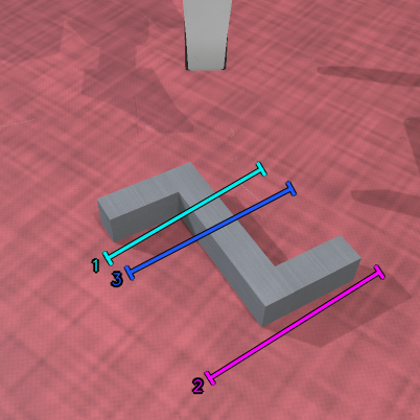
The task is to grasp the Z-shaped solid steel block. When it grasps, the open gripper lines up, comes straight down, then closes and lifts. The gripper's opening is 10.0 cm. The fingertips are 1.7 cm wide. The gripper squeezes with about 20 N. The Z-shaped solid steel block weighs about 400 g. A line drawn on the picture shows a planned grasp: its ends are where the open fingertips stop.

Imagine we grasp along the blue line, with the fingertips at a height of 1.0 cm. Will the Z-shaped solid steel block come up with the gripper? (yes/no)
yes
